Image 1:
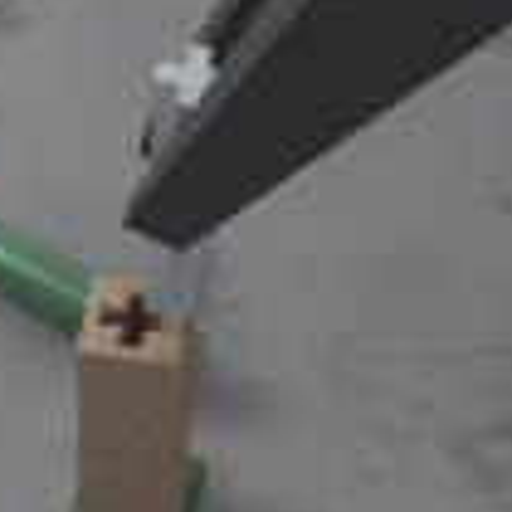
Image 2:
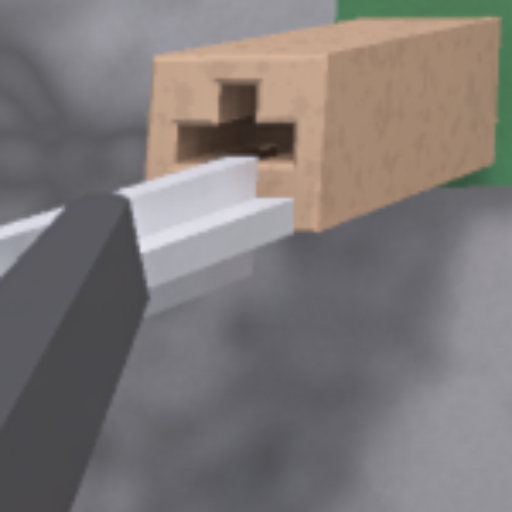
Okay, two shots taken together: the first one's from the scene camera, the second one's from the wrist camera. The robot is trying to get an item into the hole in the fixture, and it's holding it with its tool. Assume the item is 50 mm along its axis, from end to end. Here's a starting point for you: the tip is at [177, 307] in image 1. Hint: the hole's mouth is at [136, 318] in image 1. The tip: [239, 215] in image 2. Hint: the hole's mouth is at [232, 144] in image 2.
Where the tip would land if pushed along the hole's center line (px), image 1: [177, 315]
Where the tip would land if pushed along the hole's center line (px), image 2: [248, 212]
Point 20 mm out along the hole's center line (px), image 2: [112, 177]
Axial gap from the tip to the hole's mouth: 2 mm
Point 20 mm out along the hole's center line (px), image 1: [136, 221]
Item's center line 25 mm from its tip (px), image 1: [185, 199]
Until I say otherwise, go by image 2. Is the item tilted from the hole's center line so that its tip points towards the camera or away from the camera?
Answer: Towards
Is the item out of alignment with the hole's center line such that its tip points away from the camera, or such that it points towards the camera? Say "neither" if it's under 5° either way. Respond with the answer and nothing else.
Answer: Towards
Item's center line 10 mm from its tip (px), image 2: [167, 241]
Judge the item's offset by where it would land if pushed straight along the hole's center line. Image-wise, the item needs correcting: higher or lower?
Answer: Higher
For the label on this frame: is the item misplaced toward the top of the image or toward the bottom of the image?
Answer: Bottom
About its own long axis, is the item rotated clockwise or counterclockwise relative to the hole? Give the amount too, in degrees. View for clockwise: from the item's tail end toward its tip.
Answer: 0°
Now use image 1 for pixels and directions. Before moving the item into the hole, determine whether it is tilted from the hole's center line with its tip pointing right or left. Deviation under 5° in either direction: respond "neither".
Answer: neither
